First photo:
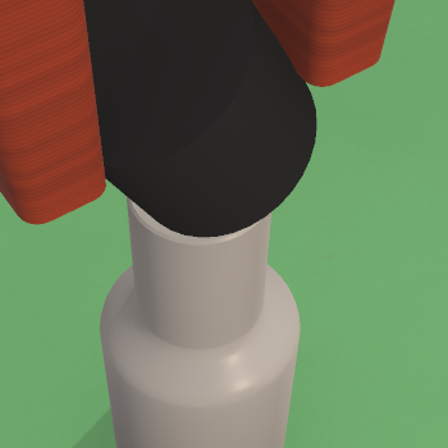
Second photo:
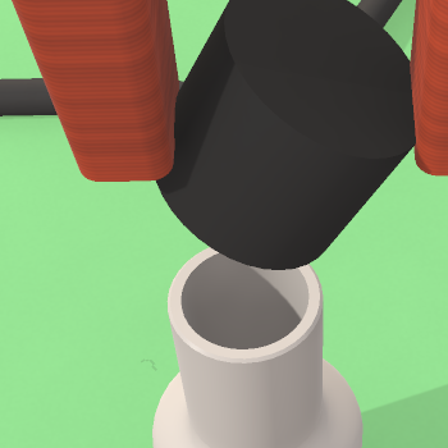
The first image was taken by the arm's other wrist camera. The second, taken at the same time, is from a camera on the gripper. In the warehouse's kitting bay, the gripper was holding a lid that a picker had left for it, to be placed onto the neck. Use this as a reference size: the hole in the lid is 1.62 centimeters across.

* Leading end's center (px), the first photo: (221, 143)
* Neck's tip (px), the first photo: (199, 185)
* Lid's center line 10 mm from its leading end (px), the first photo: (176, 93)
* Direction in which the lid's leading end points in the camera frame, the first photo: [0.44, 0.23, 0.87]
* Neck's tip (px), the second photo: (244, 296)
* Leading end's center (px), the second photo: (245, 186)
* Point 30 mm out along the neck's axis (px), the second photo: (221, 52)
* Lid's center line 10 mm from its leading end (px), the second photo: (295, 114)
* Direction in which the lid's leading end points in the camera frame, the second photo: [-0.46, 0.45, 0.76]
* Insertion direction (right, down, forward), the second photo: [0.03, 0.51, 0.86]
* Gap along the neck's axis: 11 mm
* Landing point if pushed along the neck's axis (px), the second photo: (251, 259)
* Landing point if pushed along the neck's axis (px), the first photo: (219, 216)
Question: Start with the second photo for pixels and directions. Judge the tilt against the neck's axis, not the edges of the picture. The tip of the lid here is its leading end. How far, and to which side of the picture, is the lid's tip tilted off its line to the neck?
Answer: 29° to the left
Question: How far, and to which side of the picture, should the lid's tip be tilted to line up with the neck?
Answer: 29° to the right
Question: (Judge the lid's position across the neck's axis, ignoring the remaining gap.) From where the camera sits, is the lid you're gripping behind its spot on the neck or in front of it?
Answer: Behind
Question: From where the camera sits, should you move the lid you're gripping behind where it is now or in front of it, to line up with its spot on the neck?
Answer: In front
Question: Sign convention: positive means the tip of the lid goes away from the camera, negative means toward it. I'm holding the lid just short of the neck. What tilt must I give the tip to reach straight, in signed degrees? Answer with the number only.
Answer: -3
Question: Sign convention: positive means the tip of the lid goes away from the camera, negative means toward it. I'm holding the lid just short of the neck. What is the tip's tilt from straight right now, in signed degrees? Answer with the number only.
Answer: 3
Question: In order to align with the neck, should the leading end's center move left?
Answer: Yes
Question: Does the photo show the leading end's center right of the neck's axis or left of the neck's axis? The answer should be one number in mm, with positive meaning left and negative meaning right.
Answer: -1
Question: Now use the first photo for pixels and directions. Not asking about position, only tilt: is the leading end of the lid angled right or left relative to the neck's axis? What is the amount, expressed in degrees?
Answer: 24° right
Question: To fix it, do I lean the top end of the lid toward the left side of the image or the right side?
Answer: Right side
